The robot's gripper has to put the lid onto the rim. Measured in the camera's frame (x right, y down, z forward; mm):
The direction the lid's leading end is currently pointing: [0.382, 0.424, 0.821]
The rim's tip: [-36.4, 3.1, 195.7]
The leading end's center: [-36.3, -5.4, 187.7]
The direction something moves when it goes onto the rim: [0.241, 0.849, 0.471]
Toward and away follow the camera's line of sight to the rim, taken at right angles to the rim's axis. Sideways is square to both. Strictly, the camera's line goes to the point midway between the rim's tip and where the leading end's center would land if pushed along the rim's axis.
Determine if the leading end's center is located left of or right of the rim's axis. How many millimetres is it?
Right, 1.7 mm
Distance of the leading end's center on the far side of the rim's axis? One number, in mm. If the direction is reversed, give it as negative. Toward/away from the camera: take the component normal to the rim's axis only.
-3.6
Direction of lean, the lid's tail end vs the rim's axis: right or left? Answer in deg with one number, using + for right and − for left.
-20
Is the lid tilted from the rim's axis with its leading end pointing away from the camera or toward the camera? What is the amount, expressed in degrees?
Away, 27°
